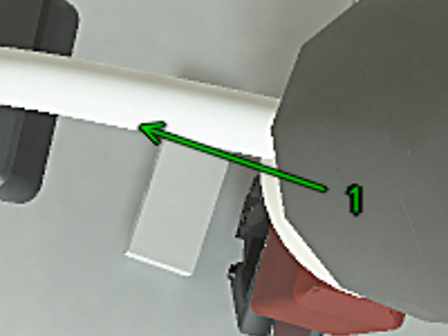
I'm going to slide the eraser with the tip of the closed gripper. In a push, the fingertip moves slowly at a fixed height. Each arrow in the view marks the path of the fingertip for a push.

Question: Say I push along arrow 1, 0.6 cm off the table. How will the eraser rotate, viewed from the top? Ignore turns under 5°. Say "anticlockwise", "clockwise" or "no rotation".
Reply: anticlockwise
